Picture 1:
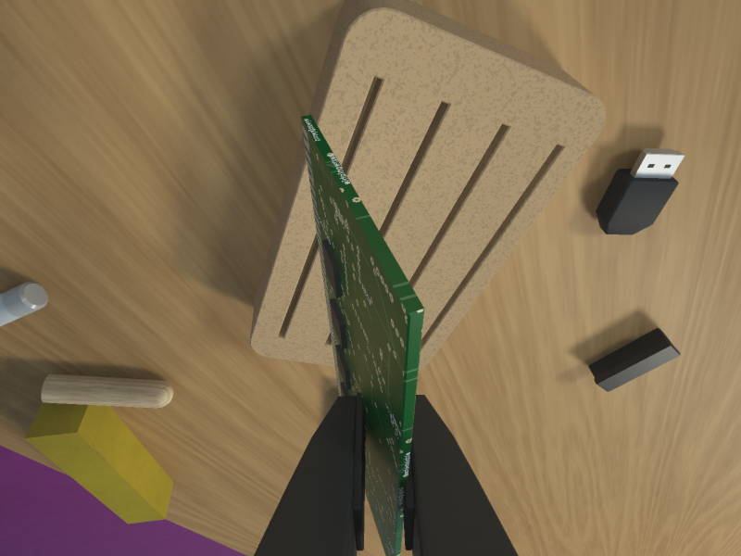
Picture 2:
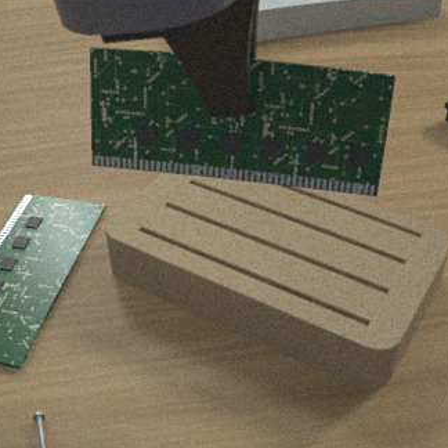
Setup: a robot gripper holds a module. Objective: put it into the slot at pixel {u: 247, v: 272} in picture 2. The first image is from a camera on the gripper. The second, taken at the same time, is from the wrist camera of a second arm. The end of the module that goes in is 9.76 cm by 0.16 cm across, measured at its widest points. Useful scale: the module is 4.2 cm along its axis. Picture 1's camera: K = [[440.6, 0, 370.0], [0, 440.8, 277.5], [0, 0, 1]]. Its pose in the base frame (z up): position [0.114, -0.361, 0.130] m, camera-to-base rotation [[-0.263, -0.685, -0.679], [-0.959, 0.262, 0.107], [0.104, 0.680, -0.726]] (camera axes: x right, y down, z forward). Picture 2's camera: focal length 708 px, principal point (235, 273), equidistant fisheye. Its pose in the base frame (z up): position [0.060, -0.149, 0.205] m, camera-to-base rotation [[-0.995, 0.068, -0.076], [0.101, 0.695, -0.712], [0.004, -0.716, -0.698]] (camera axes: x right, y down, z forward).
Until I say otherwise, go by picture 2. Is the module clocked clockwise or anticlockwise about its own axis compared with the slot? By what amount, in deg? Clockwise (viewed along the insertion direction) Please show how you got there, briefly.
Across its leading end, its midline runs from (99, 165) to (369, 195)
Matched to the slot, that would run from (123, 148) to (360, 217)
So it's rolled about 23° anticlockwise
=> 23° anticlockwise

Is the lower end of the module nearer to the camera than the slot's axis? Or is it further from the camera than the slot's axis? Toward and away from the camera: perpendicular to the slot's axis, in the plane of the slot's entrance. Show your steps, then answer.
Picture 2: leading end at (232, 178), slot at (247, 272)
Picture 1: leading end at (332, 322), slot at (318, 237)
Let g be the gap along the axis, d the offset away from picture 2's camera, and s the offset to the right in picture 2
s ≈ -5.7 mm
In picture 2 it looks 31.3 mm out along the axis: 0.72 g + 0.7 d + 0.01 s = 31.3
In picture 1 it looks 2.5 mm across the axis (right is positive): 0.98 d + 0.21 s = 2.5
Solving: g = 39.9 mm, d = 3.8 mm
=> further

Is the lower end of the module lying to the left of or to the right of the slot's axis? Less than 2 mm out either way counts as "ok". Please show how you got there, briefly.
Leading end at (232, 178), slot at (247, 272)
Gap along the axis ≈ 40.1 mm
Pushed straight in, it lands at (231, 265)
Its miss has a component of 15.4 px to the left
Scale that way ≈ 2.7 px/mm
Offset = 15.4 / 2.7 = 5.7 mm
=> left

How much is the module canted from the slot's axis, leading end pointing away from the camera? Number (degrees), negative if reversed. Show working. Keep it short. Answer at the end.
Leading end at (232, 178)
20 mm back along its center line: (235, 122)
If it were straight, that would be at (232, 128)
The difference has a component of 7.4 px further from the camera
At about 1.65 px/mm, that's 7.4 / 1.65 = 4.5 mm
Its back end leans asin(4.5 / 20) = 13° that way, so its leading end points nearer to the camera
=> -13

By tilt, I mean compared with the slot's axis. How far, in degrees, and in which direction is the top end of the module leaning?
3° to the right

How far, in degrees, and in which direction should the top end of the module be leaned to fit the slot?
3° to the left
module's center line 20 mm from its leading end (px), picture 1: (359, 395)
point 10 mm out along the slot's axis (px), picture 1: (319, 258)
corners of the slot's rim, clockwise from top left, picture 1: (371, 85), (379, 88), (284, 335), (279, 334)
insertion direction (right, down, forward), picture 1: [-0.10, -0.68, 0.73]
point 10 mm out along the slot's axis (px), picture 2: (247, 252)
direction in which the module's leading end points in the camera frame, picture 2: [-0.06, 0.85, 0.52]
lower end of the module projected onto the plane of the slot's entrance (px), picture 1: (326, 219)

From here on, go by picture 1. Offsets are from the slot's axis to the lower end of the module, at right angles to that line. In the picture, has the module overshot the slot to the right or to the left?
It has overshot to the right.

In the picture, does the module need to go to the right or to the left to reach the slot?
It needs to go to the left.
